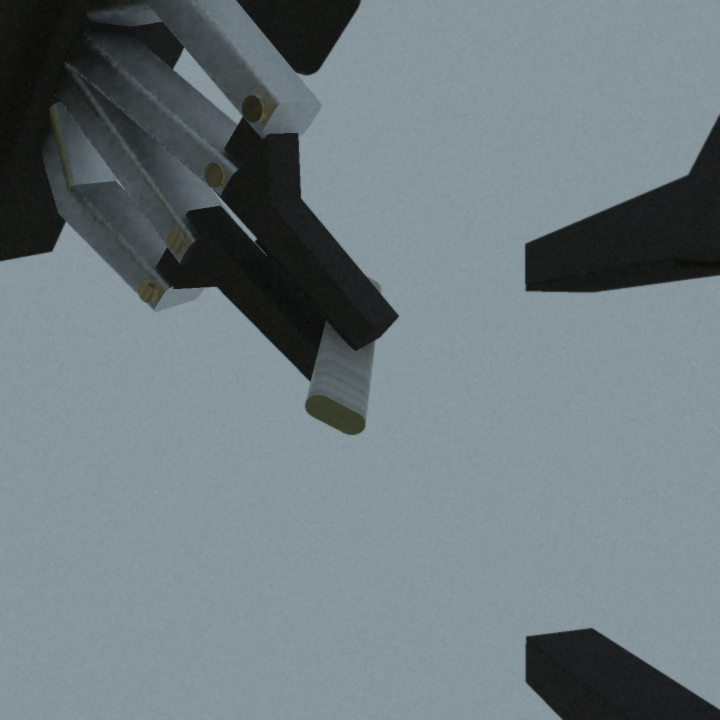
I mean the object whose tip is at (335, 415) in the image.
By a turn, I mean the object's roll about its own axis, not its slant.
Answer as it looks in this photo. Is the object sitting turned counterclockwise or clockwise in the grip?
counterclockwise
